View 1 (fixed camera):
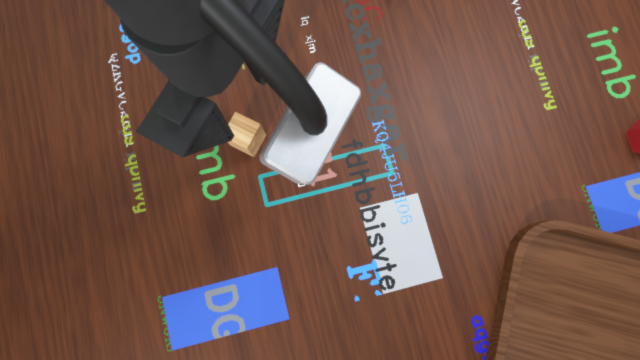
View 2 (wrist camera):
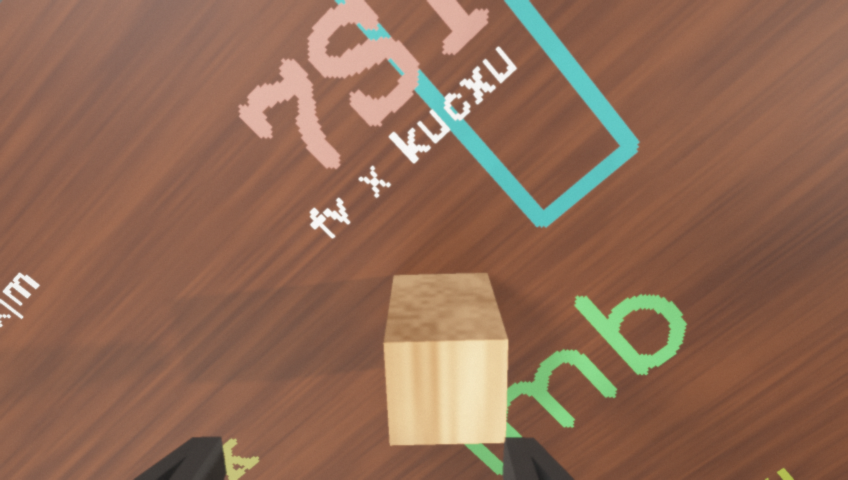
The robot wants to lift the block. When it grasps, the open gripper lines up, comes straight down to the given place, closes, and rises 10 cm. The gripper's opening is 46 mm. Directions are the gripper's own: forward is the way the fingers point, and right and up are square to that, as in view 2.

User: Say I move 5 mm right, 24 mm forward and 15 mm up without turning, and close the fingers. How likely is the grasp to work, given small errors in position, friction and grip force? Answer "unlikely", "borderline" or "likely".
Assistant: unlikely

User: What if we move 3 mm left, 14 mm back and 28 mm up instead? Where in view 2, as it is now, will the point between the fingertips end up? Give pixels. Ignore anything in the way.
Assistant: (321, 345)

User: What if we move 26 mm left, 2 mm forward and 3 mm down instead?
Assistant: (214, 459)
